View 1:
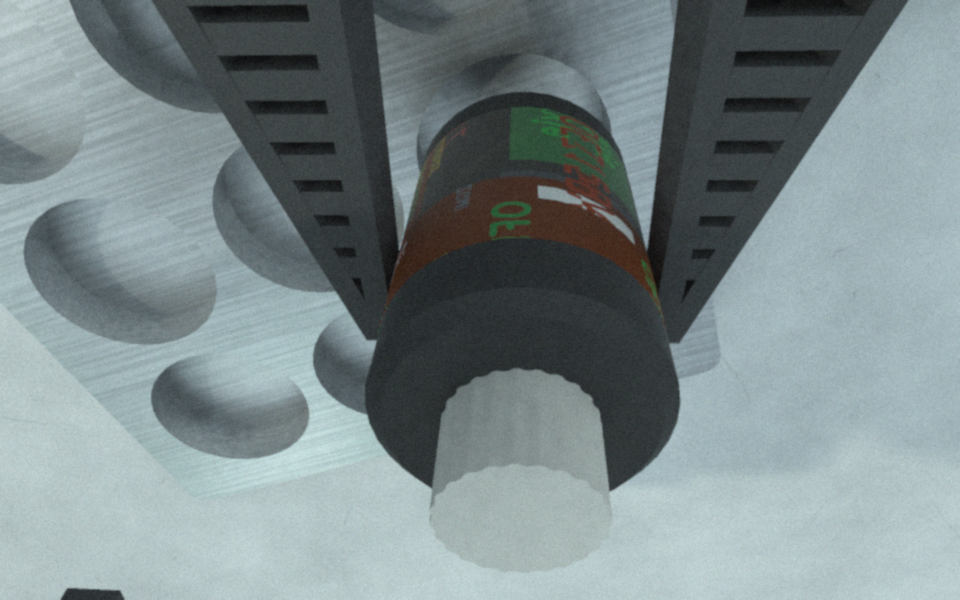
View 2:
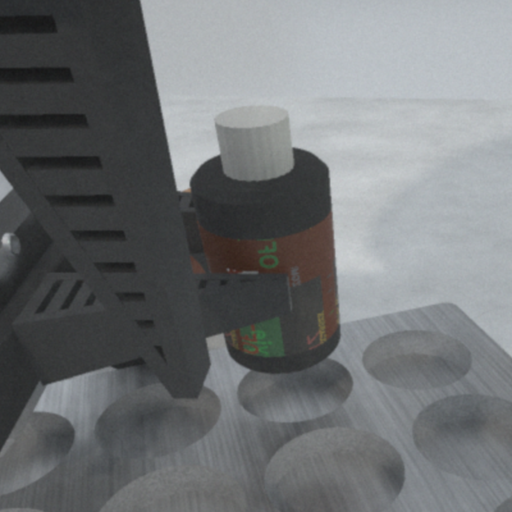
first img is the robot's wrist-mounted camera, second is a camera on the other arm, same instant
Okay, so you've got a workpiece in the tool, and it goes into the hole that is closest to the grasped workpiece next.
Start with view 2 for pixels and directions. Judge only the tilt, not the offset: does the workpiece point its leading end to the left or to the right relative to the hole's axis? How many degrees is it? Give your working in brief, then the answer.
Leading end at (284, 342)
50 mm back along its center line: (261, 182)
If it were straight, that would be at (263, 175)
The difference has a component of 2.8 px to the left
At about 3.99 px/mm, that's 2.8 / 3.99 = 0.7 mm
Its back end leans asin(0.7 / 50) = 1° that way, so its leading end points to the right
Answer: 1° right
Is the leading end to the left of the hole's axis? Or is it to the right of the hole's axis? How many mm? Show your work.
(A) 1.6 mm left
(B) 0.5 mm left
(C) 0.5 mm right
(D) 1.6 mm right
Leading end at (284, 342), hole at (295, 385)
Gap along the axis ≈ 16.4 mm
Pushed straight in, it lands at (290, 386)
Its miss has a component of 5.0 px to the left
Scale that way ≈ 3.15 px/mm
Offset = 5.0 / 3.15 = 1.6 mm
Answer: A
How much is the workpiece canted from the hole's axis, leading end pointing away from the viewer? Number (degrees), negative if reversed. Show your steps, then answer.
If it were straight, the workpiece would be seen about 59° from end-on
It's seen about 54° from end-on
Its back end leans 59 - 54 = 5° toward the viewer, so its leading end points away from the viewer
Answer: 5
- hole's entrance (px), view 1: (514, 152)
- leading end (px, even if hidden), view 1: (522, 186)
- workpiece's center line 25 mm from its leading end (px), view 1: (521, 272)
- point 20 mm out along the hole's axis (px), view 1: (525, 205)
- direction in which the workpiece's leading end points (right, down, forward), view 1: [0.04, -0.62, 0.78]
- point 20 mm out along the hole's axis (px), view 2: (288, 331)
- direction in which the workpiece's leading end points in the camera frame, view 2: [0.03, 0.77, 0.64]
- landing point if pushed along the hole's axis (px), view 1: (514, 144)
